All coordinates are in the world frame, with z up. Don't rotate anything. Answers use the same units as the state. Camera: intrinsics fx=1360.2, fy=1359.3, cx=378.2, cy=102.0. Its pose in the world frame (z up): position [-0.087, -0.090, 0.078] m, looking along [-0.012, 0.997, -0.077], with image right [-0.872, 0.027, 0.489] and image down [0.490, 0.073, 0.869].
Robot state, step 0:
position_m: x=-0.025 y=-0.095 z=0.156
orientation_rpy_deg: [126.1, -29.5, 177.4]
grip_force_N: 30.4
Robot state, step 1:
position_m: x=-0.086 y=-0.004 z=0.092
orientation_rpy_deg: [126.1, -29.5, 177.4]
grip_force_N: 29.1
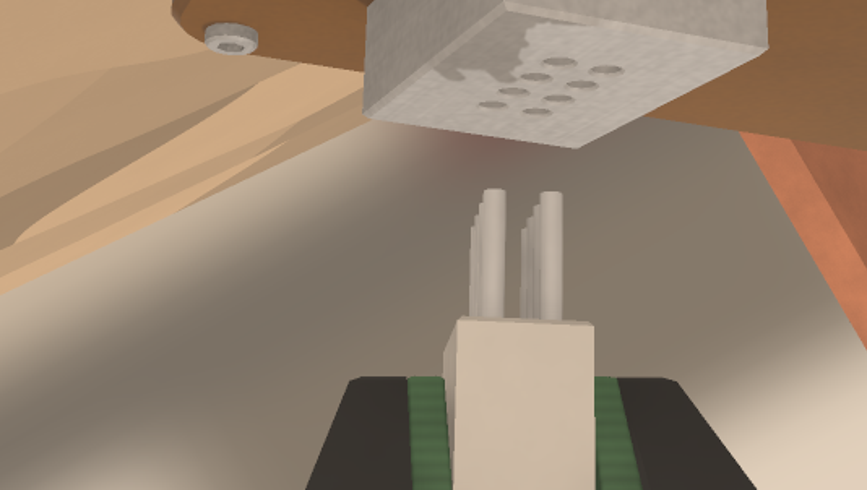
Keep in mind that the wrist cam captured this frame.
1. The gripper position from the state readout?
x=-0.086 y=-0.004 z=0.092
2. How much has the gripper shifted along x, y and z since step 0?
x=-0.061 y=0.091 z=-0.064
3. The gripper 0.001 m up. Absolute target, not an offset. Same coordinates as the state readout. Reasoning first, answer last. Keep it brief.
Now at x=-0.086 y=-0.004 z=0.092
Move by x=0.000 y=0.000 z=0.001
x: -0.086 + 0.000 = -0.086
y: -0.004 + 0.000 = -0.004
z: 0.092 + 0.001 = 0.093
Answer: x=-0.086 y=-0.004 z=0.093
